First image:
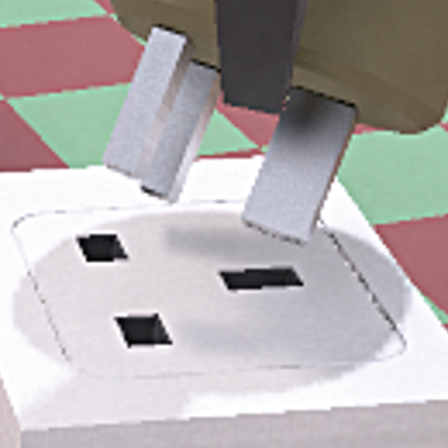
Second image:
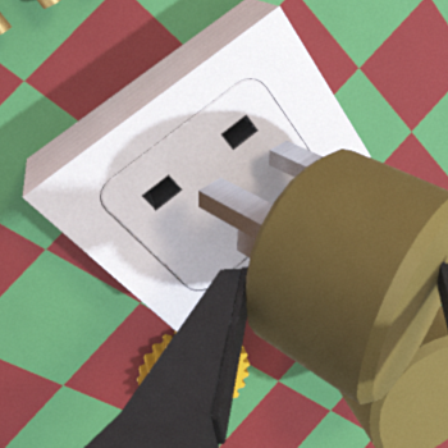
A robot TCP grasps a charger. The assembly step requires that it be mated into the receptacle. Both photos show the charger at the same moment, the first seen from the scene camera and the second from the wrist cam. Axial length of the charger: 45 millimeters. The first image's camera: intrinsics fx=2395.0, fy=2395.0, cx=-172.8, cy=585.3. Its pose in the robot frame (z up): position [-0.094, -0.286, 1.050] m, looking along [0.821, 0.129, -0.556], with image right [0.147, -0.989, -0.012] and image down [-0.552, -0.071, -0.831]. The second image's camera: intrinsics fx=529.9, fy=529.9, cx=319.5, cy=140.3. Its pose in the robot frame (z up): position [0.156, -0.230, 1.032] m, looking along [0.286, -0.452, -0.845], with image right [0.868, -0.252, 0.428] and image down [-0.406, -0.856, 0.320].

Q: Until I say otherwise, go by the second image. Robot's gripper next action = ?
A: Swing the charger's back end 30° left and 10° up in the image, pivoting on its tip. Twist it 31° counterclockwise, as seen from its back end. Move the charger 1.7 mm left and 0.5 mm up in the image. Then push it straight in.
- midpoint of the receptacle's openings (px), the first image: (199, 282)
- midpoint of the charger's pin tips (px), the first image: (213, 213)
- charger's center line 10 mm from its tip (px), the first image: (245, 132)
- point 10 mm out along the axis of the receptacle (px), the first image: (205, 205)
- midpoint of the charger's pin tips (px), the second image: (242, 205)
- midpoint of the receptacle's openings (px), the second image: (225, 190)
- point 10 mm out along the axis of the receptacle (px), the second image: (237, 208)
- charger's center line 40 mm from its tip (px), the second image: (400, 290)
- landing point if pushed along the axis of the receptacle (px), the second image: (232, 190)
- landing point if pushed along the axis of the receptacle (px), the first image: (208, 277)

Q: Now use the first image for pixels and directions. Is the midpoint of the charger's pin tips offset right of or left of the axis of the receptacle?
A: right

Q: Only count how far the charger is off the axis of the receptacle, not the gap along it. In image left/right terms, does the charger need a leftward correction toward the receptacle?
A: Yes
